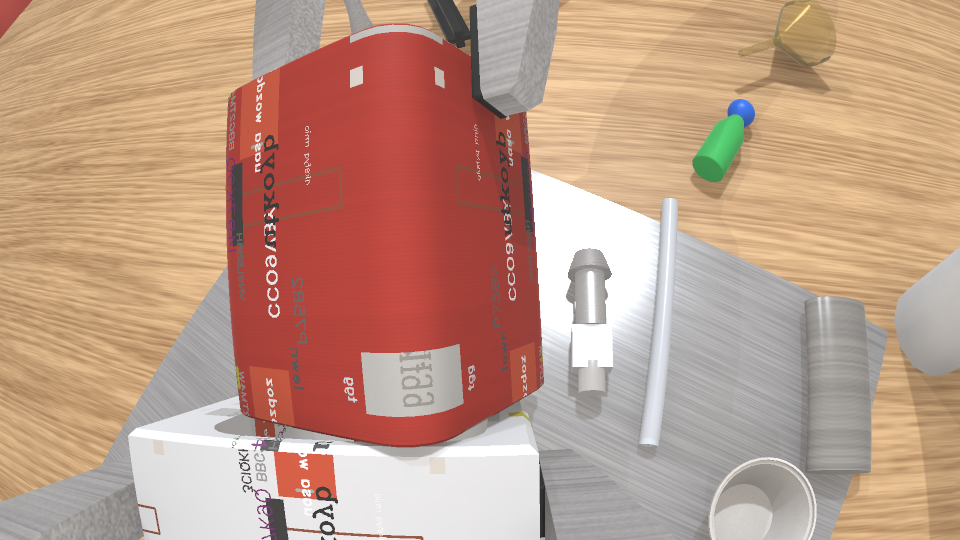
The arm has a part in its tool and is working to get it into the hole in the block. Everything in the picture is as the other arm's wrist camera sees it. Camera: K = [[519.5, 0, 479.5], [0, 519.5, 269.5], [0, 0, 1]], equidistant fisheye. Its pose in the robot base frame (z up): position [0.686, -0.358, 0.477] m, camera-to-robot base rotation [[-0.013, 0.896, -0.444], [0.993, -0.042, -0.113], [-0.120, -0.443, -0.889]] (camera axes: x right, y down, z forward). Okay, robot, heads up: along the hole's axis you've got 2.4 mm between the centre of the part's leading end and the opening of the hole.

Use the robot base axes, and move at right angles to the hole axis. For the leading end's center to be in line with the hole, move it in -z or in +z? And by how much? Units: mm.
+z, 0.2 mm
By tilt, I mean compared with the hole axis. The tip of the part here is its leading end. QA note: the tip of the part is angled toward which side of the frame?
Right
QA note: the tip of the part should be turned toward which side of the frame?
Left
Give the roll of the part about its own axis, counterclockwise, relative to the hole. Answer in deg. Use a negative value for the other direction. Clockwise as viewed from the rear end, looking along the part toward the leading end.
-27
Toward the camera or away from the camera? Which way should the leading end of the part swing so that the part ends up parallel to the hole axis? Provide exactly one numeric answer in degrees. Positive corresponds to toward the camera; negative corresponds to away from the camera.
3
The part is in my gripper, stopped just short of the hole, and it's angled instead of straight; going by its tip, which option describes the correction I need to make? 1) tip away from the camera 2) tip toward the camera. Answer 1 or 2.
2
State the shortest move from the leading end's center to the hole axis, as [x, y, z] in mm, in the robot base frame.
[0.1, -6.6, 0.2]
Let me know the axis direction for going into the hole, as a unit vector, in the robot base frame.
[0.92, 0.00, -0.38]
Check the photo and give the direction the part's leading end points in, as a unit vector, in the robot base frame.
[0.90, 0.02, -0.44]
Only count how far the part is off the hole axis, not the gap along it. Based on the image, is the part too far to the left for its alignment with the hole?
No
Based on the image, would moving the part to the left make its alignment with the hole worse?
No
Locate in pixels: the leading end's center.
(396, 400)
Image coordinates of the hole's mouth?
(366, 410)
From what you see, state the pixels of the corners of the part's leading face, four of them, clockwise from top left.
(229, 412), (380, 372), (551, 381), (426, 452)
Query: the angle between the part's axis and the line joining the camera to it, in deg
77°
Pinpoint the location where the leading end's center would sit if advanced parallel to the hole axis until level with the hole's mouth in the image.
(396, 411)
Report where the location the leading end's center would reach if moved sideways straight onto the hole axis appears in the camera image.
(366, 400)
